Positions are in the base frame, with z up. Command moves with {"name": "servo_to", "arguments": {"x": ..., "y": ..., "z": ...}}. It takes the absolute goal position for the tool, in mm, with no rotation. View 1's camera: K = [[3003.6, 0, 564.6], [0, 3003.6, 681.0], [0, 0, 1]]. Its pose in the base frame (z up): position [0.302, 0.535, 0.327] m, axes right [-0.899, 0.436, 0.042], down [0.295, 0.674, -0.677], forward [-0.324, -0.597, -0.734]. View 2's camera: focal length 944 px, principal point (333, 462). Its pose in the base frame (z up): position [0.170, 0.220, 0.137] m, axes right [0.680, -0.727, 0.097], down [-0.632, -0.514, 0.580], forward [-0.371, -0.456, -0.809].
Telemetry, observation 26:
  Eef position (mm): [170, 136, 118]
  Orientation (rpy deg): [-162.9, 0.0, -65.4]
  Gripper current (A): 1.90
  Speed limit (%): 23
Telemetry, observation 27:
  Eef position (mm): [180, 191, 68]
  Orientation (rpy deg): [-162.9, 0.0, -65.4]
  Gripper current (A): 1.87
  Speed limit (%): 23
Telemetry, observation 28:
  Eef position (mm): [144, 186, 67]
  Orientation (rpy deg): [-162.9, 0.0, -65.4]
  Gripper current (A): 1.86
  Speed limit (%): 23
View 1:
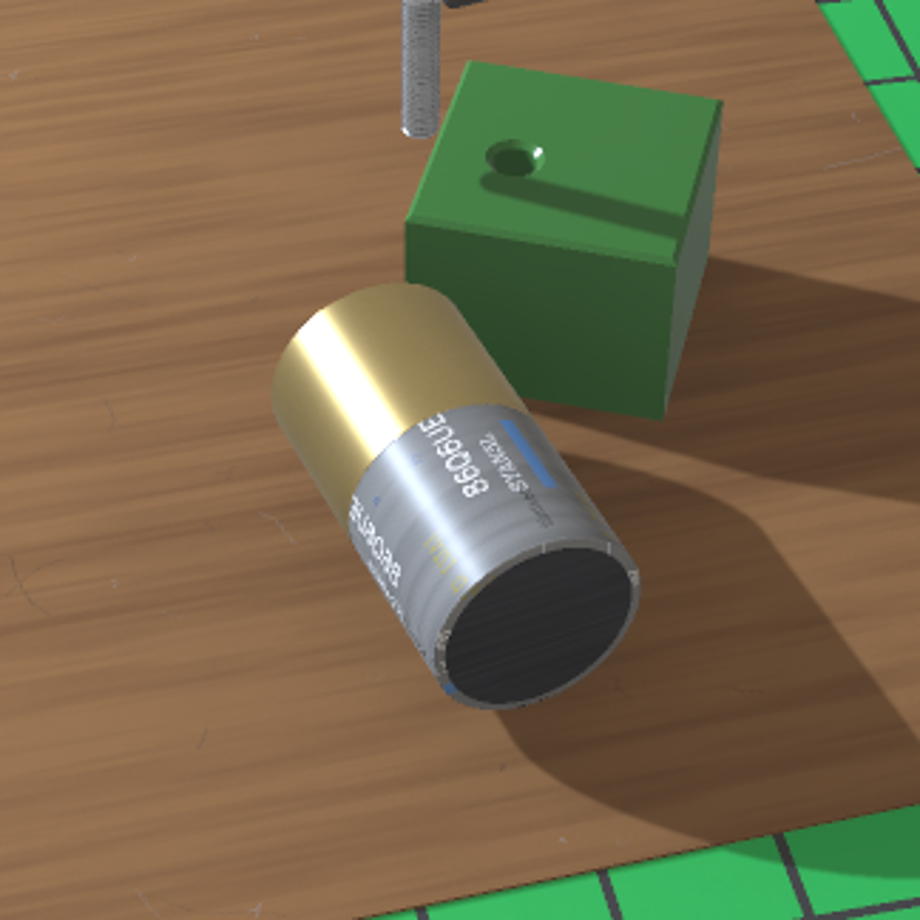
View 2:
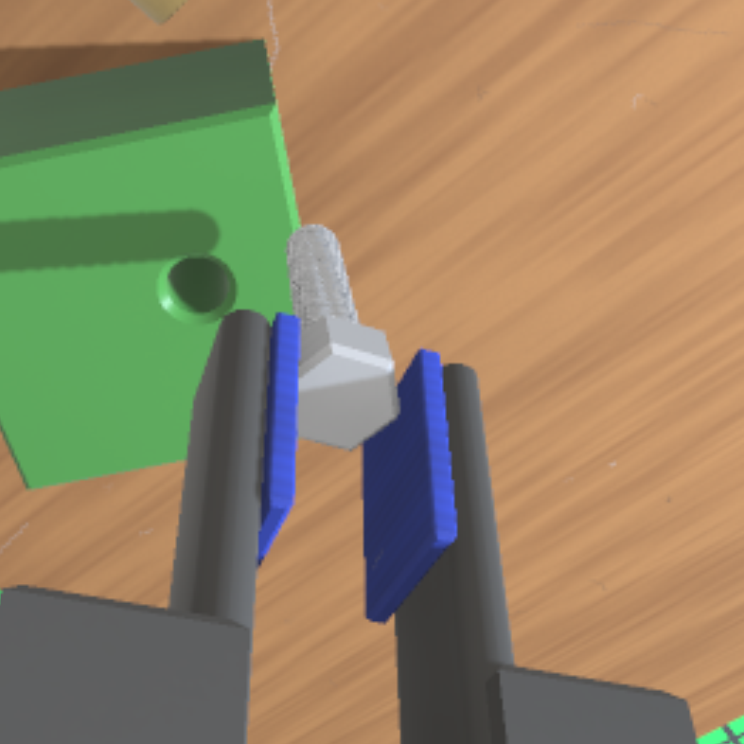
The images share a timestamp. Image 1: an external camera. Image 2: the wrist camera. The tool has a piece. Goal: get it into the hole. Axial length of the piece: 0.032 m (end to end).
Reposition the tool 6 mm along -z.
{"name": "servo_to", "arguments": {"x": 144, "y": 186, "z": 61}}

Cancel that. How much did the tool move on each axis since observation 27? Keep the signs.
[-36, -5, -1]

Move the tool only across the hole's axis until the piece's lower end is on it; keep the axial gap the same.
{"name": "servo_to", "arguments": {"x": 130, "y": 191, "z": 67}}
